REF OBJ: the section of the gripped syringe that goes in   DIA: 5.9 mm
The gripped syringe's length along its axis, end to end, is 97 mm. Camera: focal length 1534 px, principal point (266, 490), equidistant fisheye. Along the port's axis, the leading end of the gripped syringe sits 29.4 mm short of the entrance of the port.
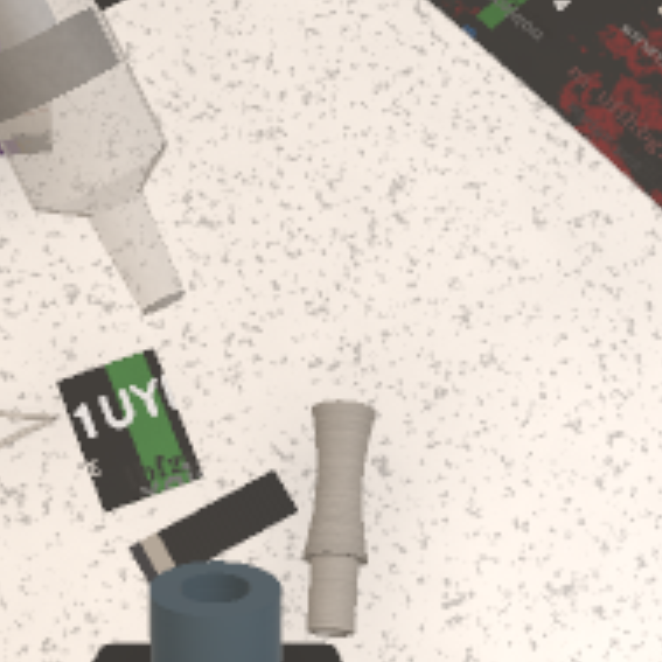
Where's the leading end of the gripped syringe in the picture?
(163, 302)
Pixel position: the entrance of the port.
(215, 587)
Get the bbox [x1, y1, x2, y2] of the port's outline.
[179, 573, 251, 603]
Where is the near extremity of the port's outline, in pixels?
(215, 603)
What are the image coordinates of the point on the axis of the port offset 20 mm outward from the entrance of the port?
(213, 403)
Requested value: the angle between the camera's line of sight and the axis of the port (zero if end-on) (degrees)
65°
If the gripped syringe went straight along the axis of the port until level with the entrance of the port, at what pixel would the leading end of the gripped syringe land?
(169, 574)
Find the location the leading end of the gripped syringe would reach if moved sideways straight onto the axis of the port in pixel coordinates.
(212, 310)
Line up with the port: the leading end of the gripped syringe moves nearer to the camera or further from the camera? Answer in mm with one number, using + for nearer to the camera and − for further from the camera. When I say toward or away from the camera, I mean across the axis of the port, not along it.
3.5
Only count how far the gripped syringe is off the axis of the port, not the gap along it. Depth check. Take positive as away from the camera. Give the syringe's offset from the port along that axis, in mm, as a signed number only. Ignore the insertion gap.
+3.5
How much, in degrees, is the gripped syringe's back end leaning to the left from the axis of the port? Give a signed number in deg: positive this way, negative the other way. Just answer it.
25
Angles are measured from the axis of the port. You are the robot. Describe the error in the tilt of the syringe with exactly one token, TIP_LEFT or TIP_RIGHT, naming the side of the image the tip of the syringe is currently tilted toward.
TIP_RIGHT
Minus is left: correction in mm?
4.7 mm
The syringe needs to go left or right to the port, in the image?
Right
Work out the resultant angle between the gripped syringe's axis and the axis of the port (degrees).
25°
